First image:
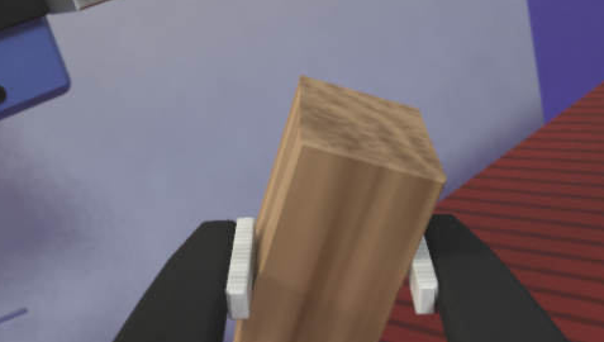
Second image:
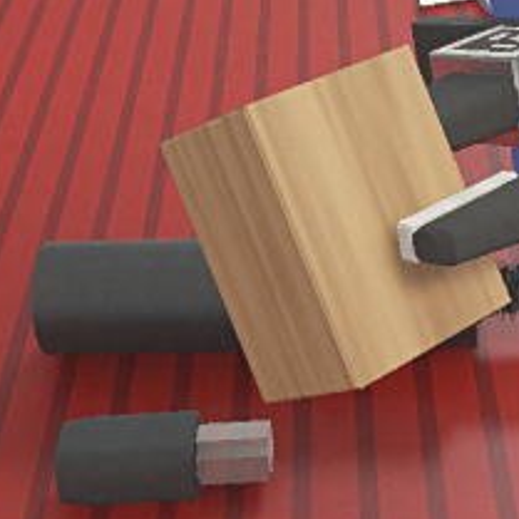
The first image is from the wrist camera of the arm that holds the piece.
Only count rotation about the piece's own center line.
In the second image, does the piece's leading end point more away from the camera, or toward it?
Toward
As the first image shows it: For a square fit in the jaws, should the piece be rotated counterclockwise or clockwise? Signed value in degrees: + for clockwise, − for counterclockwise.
-18
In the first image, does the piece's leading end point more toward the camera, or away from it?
Away
